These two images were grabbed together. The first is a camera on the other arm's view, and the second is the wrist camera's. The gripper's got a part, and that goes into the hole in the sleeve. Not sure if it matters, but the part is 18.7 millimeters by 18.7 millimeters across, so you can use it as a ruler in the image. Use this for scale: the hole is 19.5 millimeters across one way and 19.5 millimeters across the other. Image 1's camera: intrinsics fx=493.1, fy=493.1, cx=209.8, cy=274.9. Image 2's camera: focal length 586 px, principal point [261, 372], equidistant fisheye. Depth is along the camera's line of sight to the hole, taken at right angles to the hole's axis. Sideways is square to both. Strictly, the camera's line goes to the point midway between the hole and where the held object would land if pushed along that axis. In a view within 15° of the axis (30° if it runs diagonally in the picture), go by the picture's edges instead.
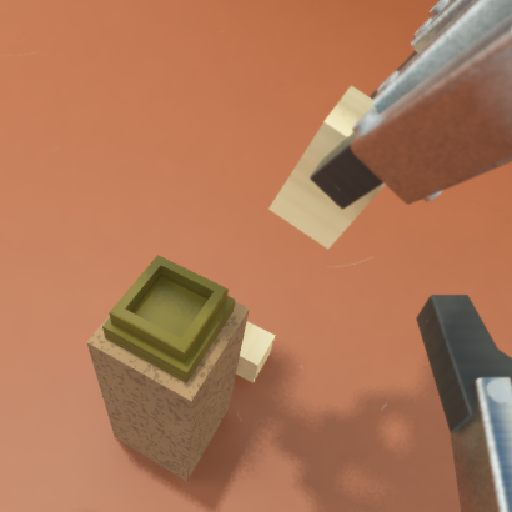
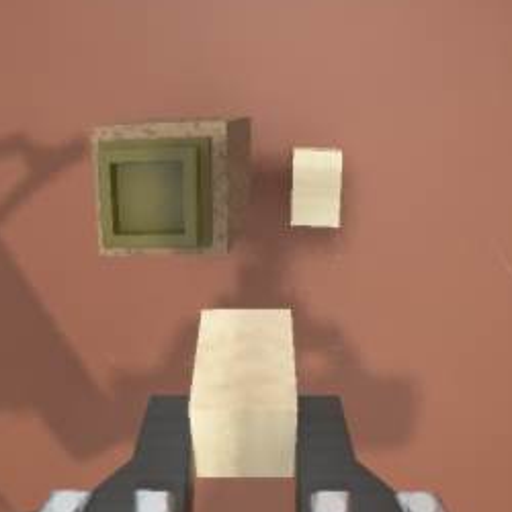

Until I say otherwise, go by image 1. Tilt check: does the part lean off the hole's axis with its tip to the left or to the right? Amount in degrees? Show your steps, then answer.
Tip at [311, 208]
10 mm back along its center line: [329, 184]
If it were straight, that would be at [319, 180]
The difference has a component of 10.4 px to the right
At about 3.94 px/mm, that's 10.4 / 3.94 = 2.6 mm
Its rear end leans asin(2.6 / 10) = 15° that way, so its tip points to the left
Answer: Left, 15°
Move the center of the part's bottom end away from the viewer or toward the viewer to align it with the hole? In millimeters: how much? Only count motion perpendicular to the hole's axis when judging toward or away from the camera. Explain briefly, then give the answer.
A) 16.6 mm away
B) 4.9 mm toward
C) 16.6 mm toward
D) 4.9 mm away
Image 1: tip at [311, 208], hole at [170, 299]
Image 2: tip at [247, 344], hole at [146, 198]
Let g be the gap along the axis, d the offset away from image 1's camera, and s the offset to the right in image 1
s ≈ 36.0 mm
In image 1 it looks 23.8 mm out along the axis: 0.57 g + 0.8 d - 0.17 s = 23.8
In image 2 it looks -0.7 mm out along the axis: 0.29 g - 0.94 d + 0.18 s = -0.7
Solving: g = 29.1 mm, d = 16.6 mm
Answer: C
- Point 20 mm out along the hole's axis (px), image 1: [169, 257]
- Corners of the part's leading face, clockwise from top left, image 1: [295, 171], [350, 208], [328, 249], [268, 208]
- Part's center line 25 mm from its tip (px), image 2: [244, 426]
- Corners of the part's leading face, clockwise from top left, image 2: [202, 309], [290, 309], [288, 376], [207, 376]
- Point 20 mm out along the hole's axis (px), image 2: [125, 212]
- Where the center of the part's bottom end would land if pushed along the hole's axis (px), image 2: [256, 300]
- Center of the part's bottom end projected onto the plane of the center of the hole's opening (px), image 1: [291, 274]
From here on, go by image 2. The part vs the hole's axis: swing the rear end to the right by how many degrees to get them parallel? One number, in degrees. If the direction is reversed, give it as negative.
-11
